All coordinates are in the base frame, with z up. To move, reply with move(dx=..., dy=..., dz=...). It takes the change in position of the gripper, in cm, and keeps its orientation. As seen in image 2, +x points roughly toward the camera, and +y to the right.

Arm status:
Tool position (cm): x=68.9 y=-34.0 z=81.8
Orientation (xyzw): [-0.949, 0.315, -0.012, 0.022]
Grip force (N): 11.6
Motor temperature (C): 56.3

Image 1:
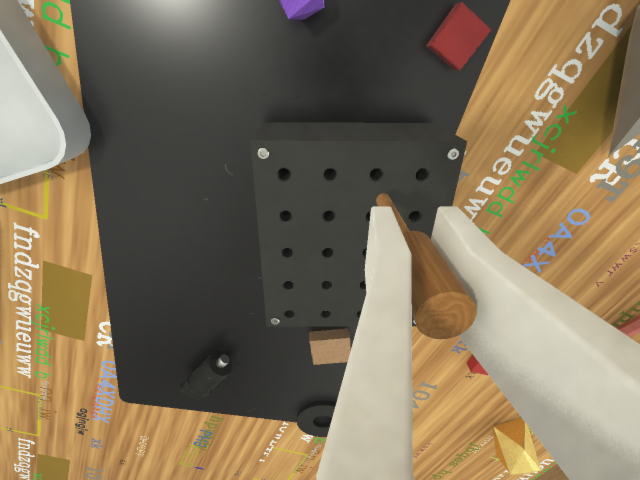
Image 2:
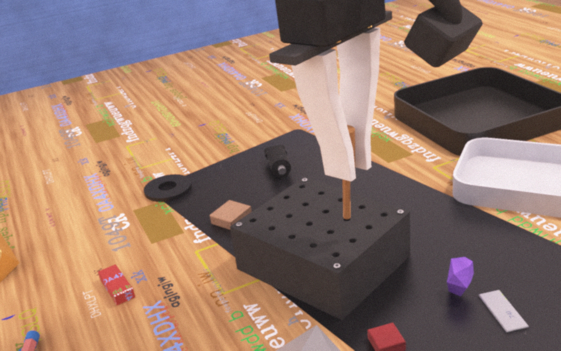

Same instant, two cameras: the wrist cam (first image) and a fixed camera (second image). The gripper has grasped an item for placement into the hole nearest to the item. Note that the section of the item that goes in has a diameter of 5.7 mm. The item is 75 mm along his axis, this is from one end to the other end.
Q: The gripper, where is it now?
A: x=68.9 y=-34.0 z=81.8
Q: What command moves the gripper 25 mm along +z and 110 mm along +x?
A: move(dx=11.0, dy=0.0, dz=2.5)
